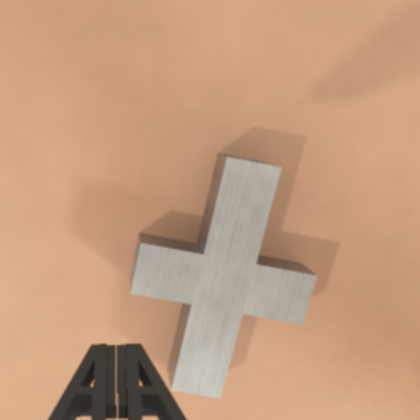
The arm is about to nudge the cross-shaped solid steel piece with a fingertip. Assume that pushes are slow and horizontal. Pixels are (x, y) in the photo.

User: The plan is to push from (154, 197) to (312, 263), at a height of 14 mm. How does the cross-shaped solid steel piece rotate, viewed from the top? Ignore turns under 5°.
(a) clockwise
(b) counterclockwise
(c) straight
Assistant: a
